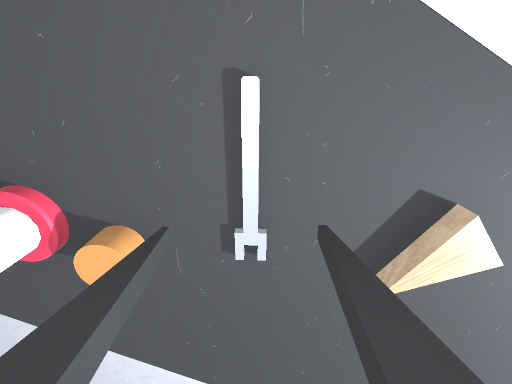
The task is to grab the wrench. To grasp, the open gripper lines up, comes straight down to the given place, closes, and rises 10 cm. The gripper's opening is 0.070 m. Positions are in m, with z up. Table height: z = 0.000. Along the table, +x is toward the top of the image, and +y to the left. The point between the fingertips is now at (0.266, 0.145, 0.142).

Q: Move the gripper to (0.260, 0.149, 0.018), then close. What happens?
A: The fingers miss it, and close on air.

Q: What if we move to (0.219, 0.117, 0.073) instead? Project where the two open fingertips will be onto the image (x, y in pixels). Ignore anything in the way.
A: (242, 237) and (328, 236)

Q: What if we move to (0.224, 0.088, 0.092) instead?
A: (280, 246) and (376, 245)

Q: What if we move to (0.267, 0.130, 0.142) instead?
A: (202, 230) and (350, 229)

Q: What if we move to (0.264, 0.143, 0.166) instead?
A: (155, 271) and (334, 270)

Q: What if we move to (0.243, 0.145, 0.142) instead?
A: (177, 270) and (313, 270)

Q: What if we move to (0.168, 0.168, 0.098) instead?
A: (178, 306) and (265, 306)

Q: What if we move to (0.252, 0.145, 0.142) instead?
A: (175, 256) and (314, 255)

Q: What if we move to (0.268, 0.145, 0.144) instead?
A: (168, 231) and (319, 230)
